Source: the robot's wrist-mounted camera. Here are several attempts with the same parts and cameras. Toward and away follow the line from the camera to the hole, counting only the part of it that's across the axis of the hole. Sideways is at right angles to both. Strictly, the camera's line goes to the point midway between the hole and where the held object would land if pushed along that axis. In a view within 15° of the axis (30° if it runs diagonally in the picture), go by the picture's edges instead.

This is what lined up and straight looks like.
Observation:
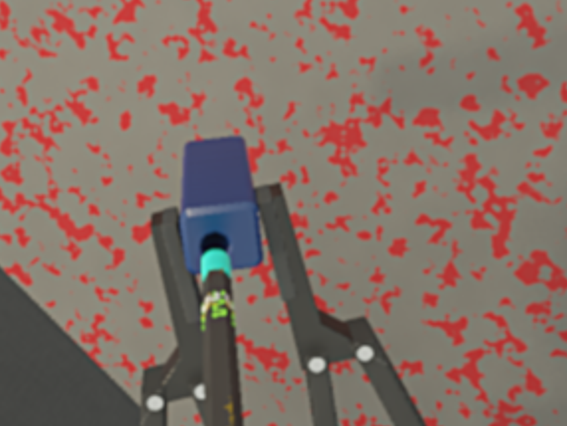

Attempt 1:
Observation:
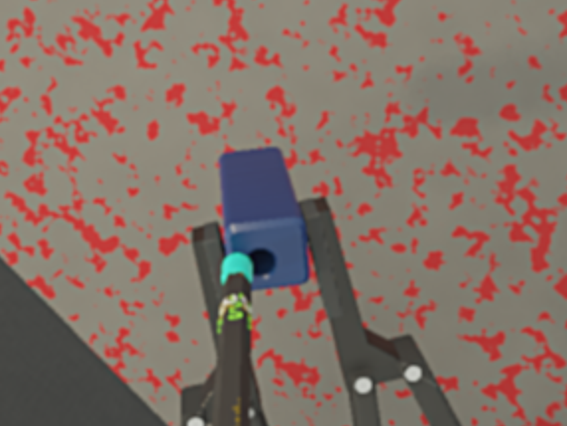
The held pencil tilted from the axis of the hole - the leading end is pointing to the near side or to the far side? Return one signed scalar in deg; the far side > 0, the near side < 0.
1
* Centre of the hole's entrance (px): (260, 263)

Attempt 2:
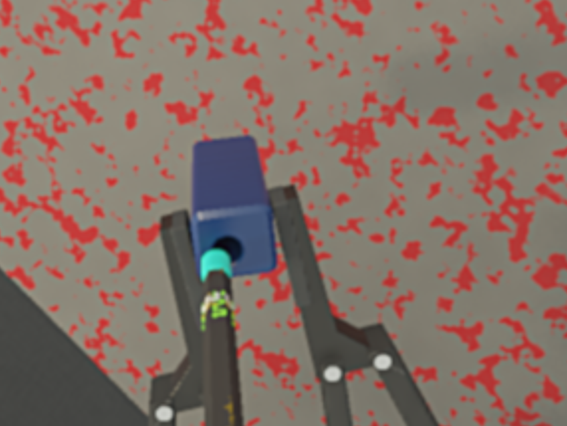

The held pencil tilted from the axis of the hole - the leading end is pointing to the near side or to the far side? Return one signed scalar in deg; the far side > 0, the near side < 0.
0
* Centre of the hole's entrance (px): (227, 251)

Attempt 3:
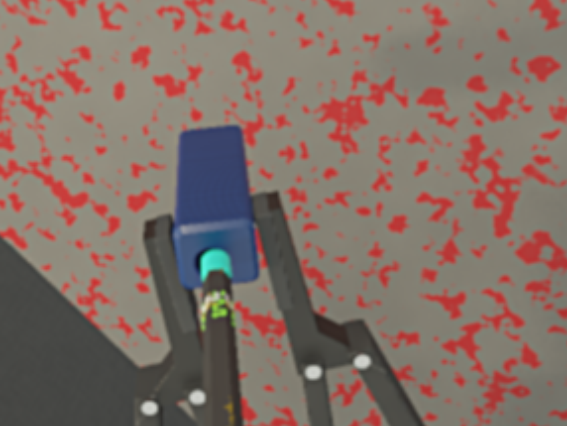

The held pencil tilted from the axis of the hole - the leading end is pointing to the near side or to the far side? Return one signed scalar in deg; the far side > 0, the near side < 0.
7
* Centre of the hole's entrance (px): (210, 263)

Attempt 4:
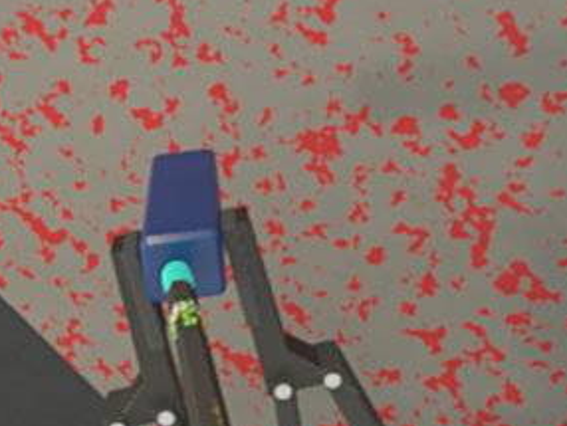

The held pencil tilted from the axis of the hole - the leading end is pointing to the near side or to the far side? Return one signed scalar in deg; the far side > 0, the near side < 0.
4
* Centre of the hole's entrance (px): (176, 275)

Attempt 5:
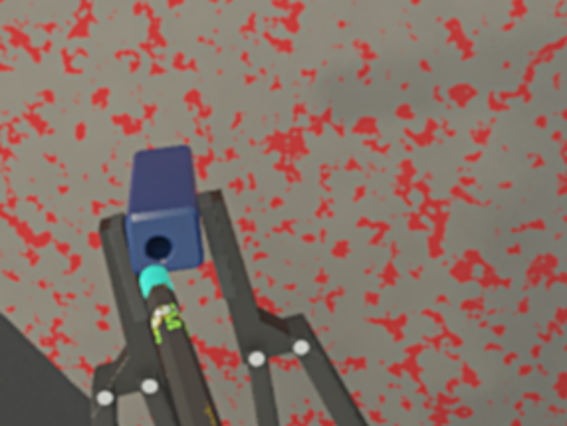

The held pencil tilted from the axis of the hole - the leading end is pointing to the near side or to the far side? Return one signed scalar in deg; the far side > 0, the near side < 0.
2
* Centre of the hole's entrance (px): (158, 249)

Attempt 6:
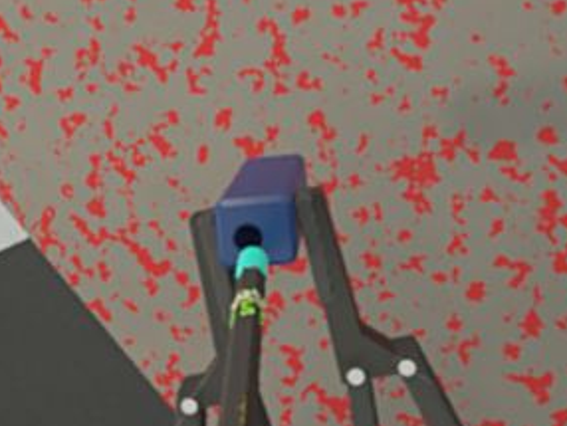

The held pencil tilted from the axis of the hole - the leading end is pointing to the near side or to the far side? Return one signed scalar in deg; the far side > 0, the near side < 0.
-6
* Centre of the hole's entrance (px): (248, 239)

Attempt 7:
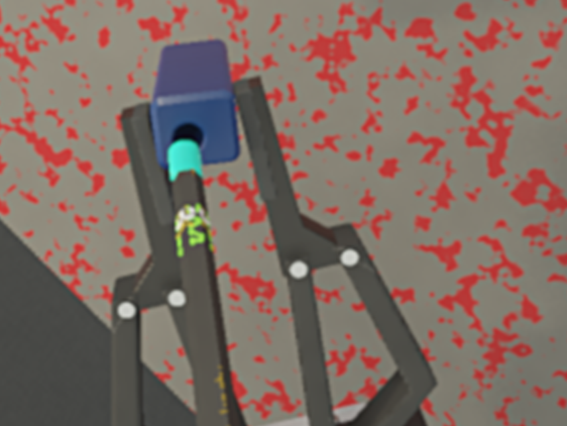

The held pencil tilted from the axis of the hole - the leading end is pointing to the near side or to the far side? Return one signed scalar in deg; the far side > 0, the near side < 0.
-19
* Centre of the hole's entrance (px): (188, 138)
